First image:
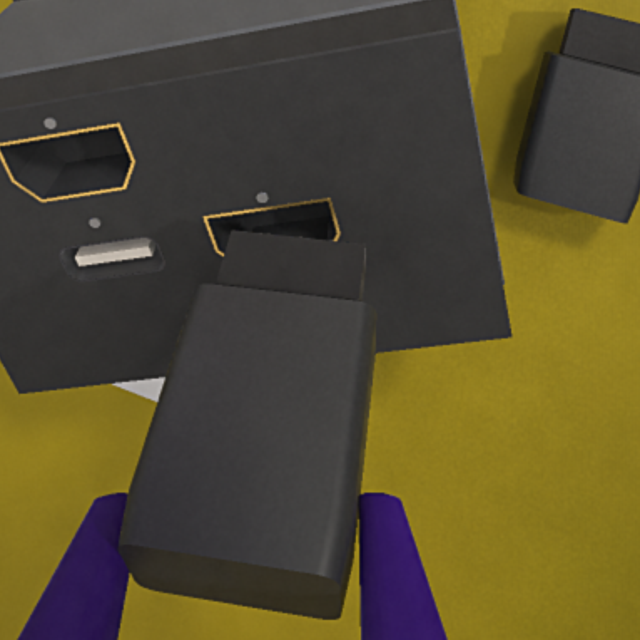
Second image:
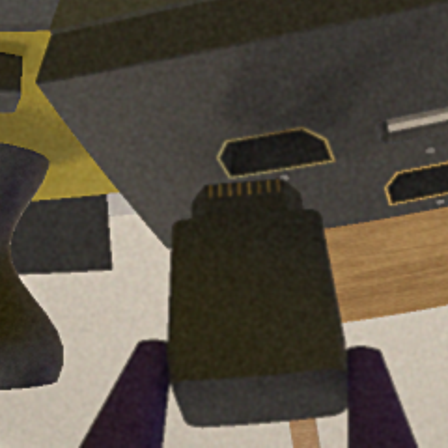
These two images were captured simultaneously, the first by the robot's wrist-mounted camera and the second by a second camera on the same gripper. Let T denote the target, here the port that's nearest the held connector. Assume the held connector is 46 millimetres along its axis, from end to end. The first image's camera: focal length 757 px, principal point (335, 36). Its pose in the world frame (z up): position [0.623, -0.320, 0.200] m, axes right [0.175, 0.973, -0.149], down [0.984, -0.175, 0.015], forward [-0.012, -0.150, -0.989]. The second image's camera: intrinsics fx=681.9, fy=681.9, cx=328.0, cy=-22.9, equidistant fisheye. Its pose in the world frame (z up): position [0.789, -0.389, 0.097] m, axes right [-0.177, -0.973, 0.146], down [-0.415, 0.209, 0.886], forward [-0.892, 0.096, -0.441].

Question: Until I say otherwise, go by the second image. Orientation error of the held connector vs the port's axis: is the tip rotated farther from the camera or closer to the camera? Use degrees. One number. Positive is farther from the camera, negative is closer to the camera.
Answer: 13
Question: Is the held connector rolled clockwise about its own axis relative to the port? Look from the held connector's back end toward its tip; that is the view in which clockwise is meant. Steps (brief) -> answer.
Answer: Across its tip, its midline runs from (192, 205) to (301, 196)
Matched to the port, that would run from (195, 214) to (299, 188)
So it's rolled about 13° clockwise
Answer: Yes
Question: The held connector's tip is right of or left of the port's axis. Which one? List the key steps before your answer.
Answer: Tip at (246, 201), port at (272, 152)
Gap along the axis ≈ 9.5 mm
Pushed straight in, it lands at (247, 164)
Its miss has a component of 25.1 px left
Scale that way ≈ 4.82 px/mm
Offset = 25.1 / 4.82 = 5.2 mm
Answer: Left
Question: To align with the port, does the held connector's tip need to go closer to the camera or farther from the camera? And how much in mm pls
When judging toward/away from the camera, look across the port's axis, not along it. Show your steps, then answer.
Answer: The second image: tip at (246, 201), port at (272, 152)
The first image: tip at (300, 258), port at (275, 236)
Let g be the gap along the axis, d the offset away from the second image's camera, and s the offset to the right in the second image
s ≈ -5.2 mm
In the second image it looks 10.0 mm out along the axis: 0.8 g + 0.59 d + 0.01 s = 10.0
In the first image it looks 2.7 mm out along the axis: 0.66 g - 0.75 d + 0.08 s = 2.7
Solving: g = 9.5 mm, d = 4.2 mm
Answer: Closer, 4.2 mm
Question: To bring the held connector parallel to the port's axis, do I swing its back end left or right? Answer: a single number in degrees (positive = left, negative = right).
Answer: 4
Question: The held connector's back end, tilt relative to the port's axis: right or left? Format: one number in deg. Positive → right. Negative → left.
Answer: 4
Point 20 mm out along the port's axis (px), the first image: (258, 322)
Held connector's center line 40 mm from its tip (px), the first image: (243, 527)
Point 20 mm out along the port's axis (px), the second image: (273, 237)
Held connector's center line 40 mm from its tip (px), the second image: (259, 370)
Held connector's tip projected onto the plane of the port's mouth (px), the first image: (305, 221)
